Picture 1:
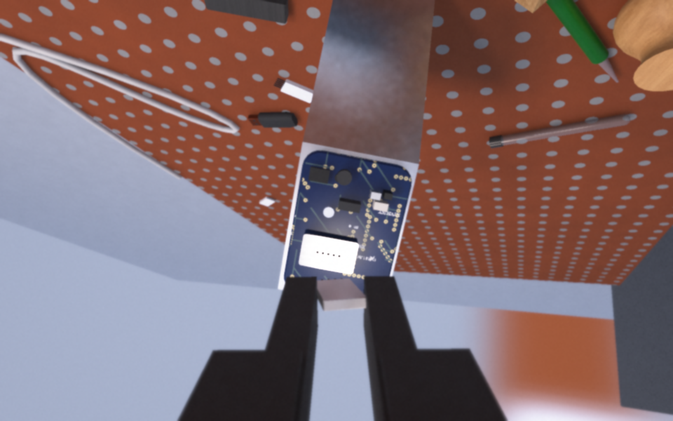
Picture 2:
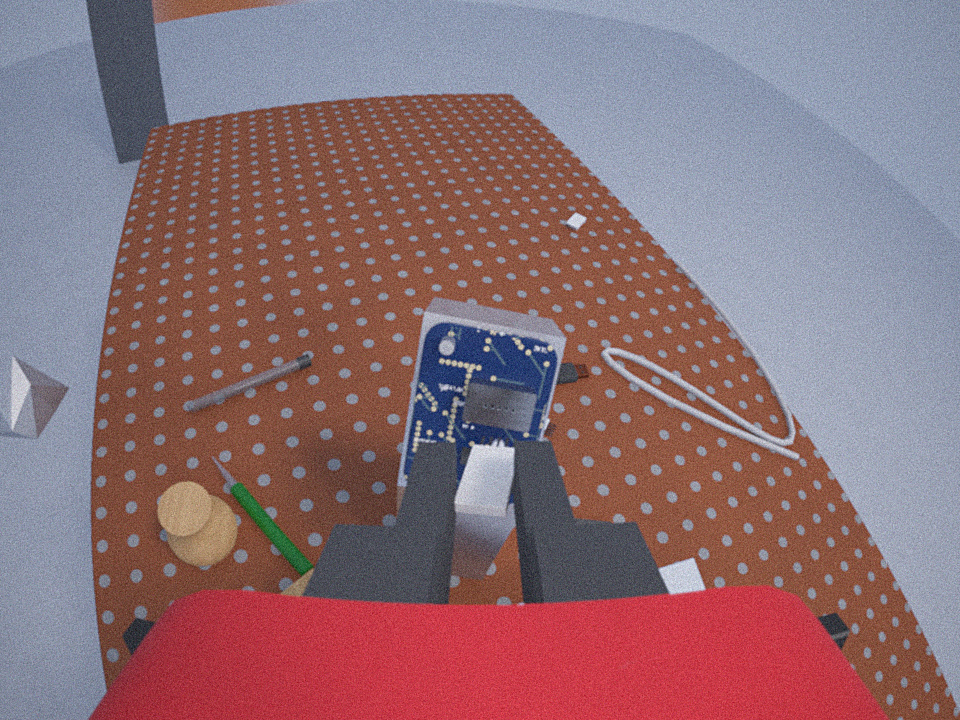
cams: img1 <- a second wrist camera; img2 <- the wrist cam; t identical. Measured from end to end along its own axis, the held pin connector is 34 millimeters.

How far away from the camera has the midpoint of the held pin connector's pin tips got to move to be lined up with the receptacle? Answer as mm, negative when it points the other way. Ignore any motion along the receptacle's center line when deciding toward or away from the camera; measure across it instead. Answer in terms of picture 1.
-0.1
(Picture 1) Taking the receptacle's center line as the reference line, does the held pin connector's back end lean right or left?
right
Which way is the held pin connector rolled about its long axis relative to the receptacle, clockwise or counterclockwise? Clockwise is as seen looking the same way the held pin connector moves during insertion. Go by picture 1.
counterclockwise
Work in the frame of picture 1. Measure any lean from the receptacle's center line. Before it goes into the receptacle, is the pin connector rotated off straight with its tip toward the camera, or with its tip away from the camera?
It's rotated with its tip away from the camera.
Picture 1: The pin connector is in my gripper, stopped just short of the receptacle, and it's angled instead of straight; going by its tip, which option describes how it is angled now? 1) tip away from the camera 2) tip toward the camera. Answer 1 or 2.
1
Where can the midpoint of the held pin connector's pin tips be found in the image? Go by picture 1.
(328, 279)
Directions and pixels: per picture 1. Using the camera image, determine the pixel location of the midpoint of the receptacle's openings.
(328, 254)
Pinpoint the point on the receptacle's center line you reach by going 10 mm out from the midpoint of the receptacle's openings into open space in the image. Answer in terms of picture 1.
(327, 262)
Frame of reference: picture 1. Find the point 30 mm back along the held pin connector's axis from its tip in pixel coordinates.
(342, 300)
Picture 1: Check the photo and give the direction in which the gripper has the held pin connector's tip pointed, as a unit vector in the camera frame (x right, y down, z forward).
[-0.17, -0.06, 0.98]
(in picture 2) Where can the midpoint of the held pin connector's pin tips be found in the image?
(499, 438)
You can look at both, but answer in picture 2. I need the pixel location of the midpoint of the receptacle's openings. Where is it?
(499, 408)
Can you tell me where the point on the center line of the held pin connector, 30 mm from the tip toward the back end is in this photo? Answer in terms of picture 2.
(482, 499)
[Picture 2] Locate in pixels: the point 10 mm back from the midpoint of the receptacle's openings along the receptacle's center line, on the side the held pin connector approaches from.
(500, 417)
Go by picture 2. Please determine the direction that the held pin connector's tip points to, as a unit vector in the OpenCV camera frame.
[0.18, -0.43, 0.88]
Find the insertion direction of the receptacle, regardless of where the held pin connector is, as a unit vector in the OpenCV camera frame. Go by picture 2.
[0.01, -0.25, 0.97]
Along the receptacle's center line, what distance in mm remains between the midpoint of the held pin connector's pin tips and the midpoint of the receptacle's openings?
28.1 mm
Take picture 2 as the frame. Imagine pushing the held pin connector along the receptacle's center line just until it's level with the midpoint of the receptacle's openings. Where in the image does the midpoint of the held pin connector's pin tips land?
(497, 407)
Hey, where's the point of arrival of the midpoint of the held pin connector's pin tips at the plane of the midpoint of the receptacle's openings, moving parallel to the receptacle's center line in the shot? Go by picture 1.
(329, 254)
